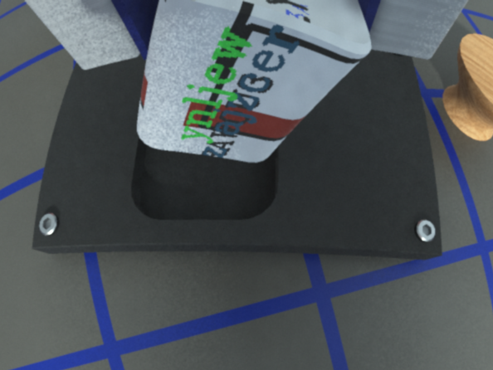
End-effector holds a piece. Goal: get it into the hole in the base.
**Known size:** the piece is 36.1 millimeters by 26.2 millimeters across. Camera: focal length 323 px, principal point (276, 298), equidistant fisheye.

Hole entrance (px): (207, 132)
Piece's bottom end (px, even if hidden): (211, 86)
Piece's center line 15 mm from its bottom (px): (235, 34)
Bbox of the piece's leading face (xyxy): [138, 29, 266, 163]
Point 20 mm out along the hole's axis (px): (197, 78)
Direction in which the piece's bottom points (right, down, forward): [-0.43, 0.10, 0.90]
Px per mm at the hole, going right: 4.3
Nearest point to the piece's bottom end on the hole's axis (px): (201, 104)
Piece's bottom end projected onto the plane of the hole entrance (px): (214, 115)
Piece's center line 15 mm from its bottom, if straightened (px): (204, 36)
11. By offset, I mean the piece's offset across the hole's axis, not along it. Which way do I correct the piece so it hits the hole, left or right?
left
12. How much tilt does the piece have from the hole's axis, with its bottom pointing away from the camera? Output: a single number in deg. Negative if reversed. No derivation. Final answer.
-0.7
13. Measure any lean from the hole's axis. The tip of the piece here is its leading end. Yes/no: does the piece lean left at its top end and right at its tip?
no
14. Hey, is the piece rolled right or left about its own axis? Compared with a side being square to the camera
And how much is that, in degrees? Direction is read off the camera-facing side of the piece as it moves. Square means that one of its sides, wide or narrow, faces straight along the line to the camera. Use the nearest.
Right, 12.1 degrees
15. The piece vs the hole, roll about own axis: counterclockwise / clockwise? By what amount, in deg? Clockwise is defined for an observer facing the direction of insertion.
Counterclockwise, 0.8 degrees
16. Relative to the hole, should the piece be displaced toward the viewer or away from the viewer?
Toward the viewer
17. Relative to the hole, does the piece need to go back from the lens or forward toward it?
Forward toward the lens, 4 mm.
